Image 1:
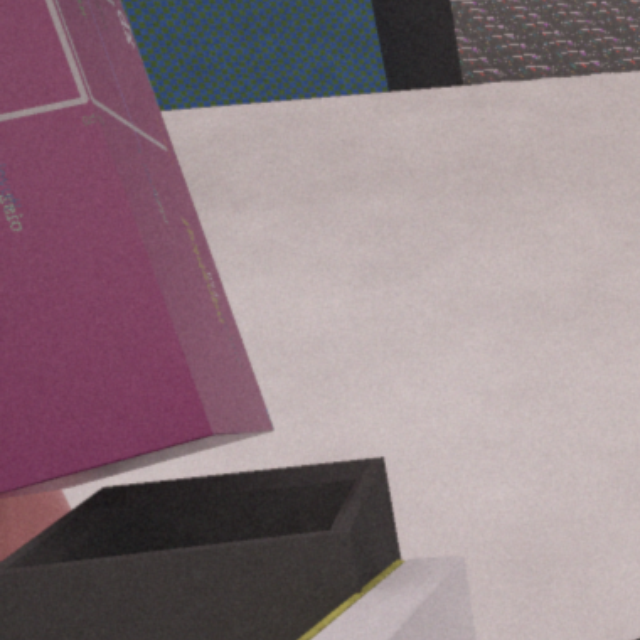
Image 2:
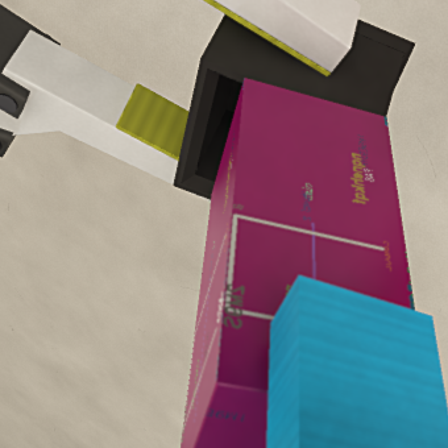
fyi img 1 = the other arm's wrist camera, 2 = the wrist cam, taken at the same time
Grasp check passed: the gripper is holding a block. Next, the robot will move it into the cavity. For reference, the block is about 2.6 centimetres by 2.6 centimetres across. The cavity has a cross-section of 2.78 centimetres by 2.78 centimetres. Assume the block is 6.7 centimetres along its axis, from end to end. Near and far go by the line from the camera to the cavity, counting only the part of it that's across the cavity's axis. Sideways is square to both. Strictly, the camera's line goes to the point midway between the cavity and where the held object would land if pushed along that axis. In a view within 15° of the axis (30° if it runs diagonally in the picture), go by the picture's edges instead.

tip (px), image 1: x=135, y=464
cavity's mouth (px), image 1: x=214, y=507
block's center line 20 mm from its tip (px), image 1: x=73, y=301
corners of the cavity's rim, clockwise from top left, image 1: x=34, y=560, x=124, y=490, x=353, y=465, x=319, y=526
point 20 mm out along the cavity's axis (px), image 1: x=177, y=340
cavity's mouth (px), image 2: x=270, y=160
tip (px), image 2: x=296, y=156
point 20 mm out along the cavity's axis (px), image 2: x=241, y=233
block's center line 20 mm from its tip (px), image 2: x=296, y=225
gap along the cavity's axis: 5 mm
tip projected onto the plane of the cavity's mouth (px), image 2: x=303, y=137
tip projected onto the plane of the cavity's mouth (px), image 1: x=145, y=505
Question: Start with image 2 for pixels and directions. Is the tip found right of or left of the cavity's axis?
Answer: right
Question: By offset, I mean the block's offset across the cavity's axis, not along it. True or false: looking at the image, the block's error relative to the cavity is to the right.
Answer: True
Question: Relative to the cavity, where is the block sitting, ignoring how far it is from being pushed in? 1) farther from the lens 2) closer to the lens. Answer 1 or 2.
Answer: 2
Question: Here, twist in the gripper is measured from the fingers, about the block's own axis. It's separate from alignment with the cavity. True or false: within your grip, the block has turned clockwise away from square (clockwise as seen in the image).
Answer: False
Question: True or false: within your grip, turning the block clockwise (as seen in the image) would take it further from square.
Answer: False
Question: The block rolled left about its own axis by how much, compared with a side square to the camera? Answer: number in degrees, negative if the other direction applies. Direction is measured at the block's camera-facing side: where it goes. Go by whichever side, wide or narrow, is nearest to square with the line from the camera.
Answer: -16
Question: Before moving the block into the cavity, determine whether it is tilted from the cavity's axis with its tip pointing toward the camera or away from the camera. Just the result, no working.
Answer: away
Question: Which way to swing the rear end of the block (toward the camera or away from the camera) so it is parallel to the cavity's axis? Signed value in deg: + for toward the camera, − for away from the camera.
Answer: -11
